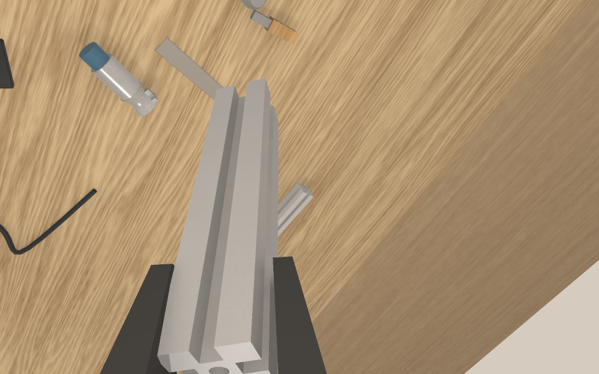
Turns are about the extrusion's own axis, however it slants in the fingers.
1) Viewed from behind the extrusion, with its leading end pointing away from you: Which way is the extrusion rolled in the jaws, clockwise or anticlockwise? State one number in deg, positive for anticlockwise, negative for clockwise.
13
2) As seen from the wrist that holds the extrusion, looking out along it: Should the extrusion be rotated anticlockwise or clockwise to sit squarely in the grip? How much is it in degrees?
Clockwise, 13°
